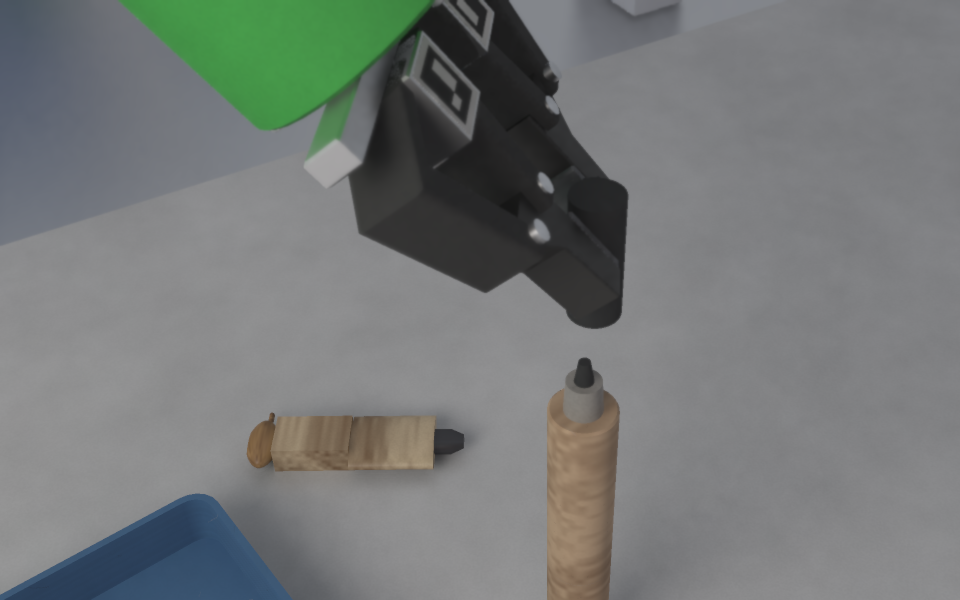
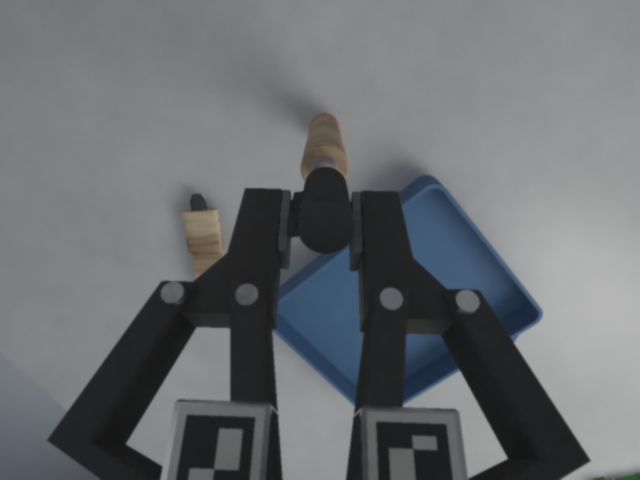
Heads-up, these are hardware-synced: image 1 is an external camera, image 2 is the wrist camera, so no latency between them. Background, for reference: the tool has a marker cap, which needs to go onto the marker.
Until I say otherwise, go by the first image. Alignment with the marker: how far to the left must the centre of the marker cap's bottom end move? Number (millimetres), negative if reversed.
2
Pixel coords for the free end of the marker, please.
[584, 361]
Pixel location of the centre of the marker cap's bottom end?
[593, 311]
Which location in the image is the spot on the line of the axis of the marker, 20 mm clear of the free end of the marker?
[586, 296]
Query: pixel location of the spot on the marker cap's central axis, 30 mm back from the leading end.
[597, 201]
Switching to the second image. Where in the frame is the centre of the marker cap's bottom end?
[325, 187]
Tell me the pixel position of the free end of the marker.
[324, 179]
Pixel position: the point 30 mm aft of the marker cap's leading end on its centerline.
[325, 225]
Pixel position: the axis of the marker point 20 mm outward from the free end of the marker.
[324, 197]
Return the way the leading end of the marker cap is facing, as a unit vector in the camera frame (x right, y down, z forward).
[0.03, -0.38, 0.93]
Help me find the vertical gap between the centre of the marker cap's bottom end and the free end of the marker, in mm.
16 mm
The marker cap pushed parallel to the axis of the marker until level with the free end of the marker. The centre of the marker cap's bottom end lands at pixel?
[325, 174]
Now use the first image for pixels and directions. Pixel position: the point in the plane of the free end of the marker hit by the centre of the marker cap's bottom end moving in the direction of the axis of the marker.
[592, 362]
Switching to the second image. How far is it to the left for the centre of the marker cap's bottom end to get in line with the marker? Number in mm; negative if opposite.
0
